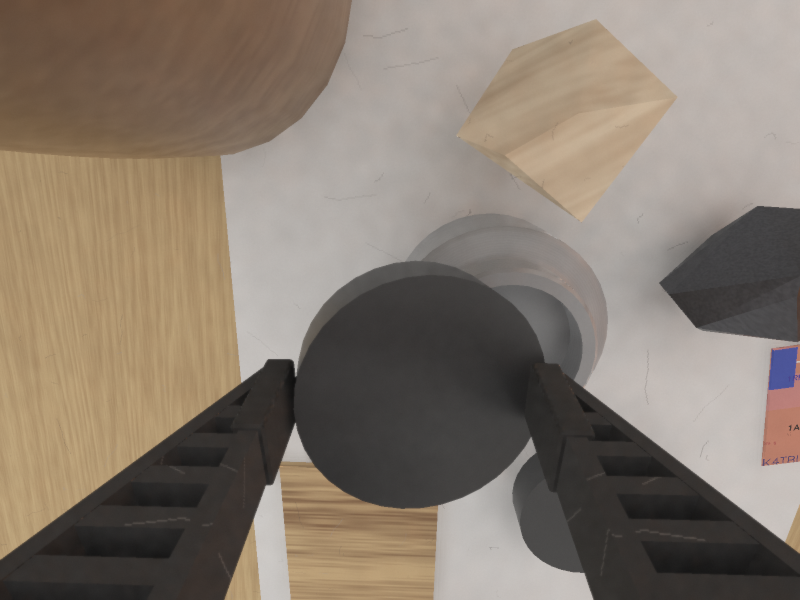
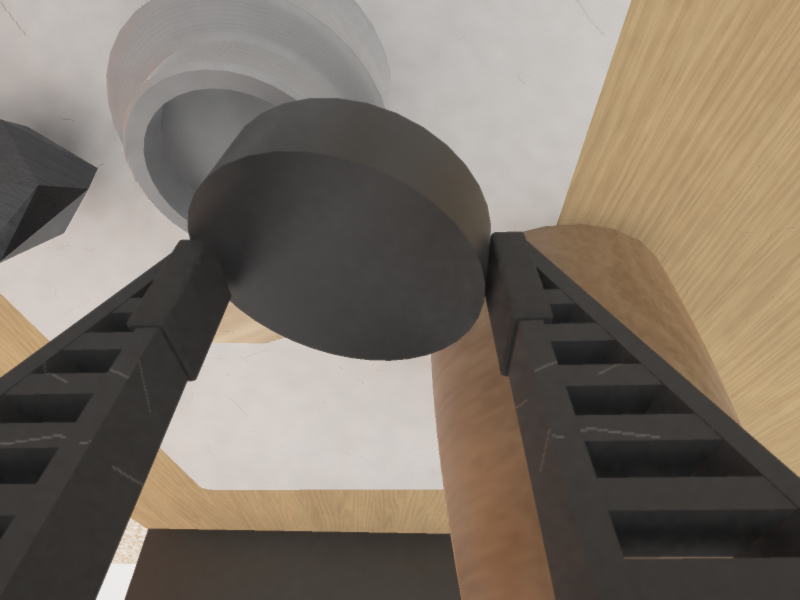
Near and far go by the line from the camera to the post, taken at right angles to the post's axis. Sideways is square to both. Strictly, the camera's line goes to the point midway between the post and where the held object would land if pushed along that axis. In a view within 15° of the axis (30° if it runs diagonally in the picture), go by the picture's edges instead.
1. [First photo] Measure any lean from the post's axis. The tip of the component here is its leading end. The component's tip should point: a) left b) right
b
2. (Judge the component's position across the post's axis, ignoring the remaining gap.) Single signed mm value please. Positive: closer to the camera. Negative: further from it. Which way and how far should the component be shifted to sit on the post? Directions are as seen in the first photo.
-8.3
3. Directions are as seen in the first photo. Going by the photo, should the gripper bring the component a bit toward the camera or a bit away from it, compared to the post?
A bit away from the camera, 8.3 mm.
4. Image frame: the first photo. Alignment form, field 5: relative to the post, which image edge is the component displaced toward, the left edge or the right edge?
Left edge
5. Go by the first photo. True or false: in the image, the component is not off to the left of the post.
False
